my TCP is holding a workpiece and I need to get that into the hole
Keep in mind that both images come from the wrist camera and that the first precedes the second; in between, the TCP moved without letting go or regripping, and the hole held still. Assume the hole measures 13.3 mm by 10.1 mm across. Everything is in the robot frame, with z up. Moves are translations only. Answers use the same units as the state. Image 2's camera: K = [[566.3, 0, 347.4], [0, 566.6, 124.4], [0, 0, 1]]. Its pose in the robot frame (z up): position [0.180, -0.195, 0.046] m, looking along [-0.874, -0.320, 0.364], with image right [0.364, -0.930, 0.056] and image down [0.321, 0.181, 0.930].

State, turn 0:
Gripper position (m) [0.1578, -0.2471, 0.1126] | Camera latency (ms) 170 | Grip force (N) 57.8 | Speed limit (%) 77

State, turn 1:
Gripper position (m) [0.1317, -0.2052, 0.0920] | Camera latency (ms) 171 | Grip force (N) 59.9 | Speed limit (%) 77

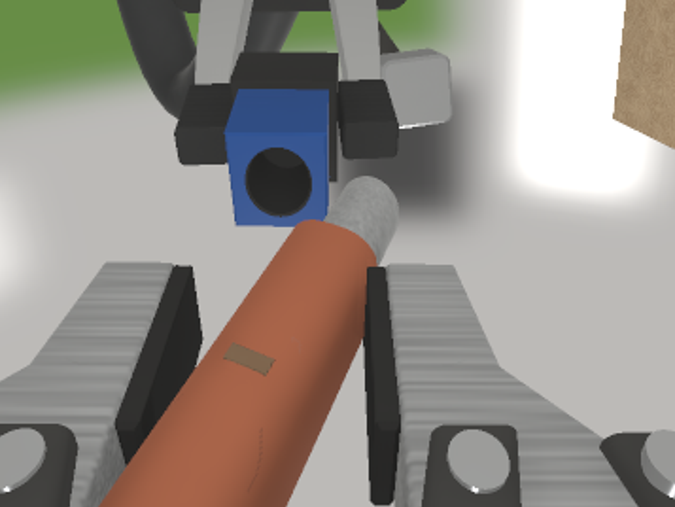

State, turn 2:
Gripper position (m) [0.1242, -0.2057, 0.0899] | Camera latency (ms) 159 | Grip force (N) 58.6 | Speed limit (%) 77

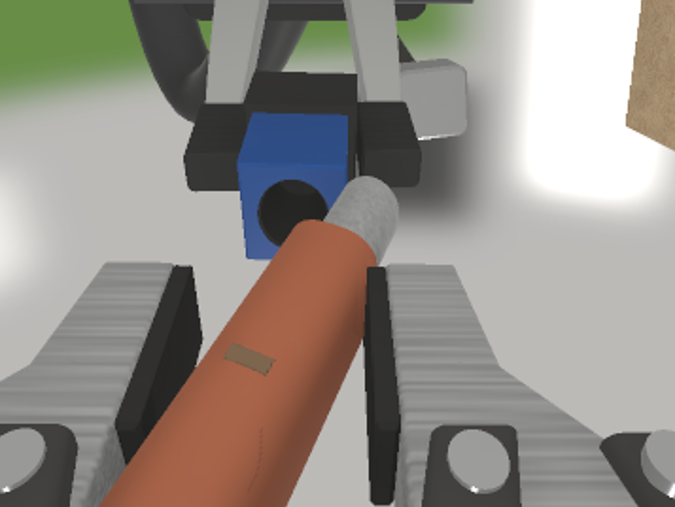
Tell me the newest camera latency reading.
159 ms

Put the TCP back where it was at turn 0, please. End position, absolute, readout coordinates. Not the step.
[0.1578, -0.2471, 0.1126]
